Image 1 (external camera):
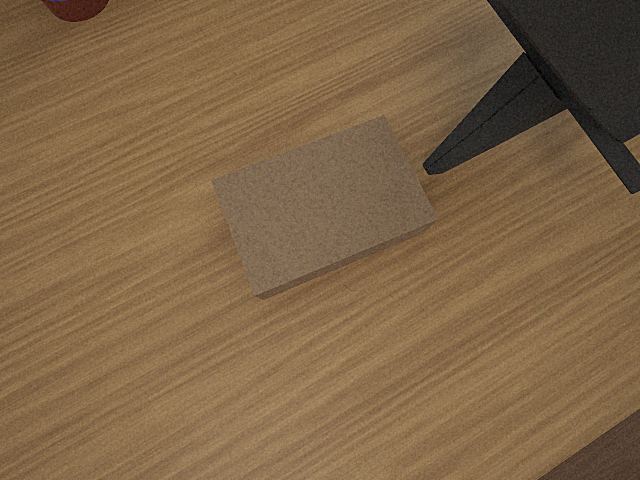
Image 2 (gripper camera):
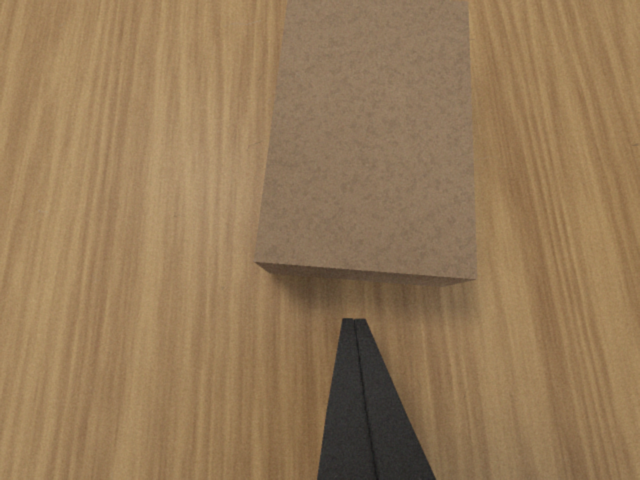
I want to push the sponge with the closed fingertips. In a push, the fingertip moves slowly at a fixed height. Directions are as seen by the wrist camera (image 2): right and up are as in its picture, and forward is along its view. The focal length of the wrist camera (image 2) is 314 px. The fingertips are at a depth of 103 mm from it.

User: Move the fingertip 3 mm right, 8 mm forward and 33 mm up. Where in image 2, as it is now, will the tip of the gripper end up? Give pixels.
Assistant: [358, 234]

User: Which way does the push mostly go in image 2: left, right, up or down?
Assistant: up

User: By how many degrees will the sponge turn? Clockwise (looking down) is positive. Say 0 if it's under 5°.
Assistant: 0
